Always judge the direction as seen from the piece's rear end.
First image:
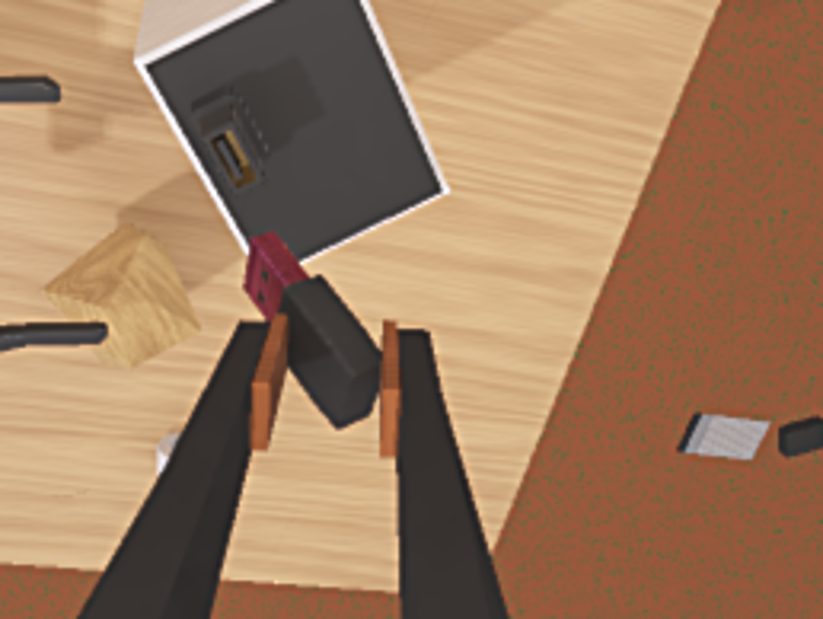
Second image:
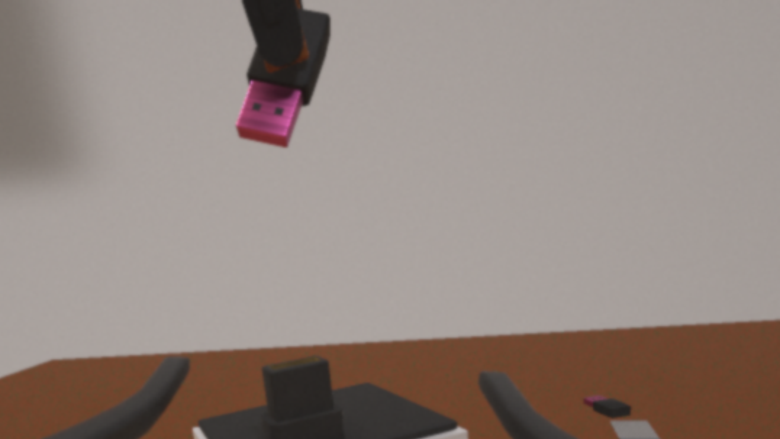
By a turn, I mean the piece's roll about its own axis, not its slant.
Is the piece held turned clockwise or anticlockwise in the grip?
Clockwise
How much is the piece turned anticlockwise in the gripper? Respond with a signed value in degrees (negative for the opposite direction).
-12
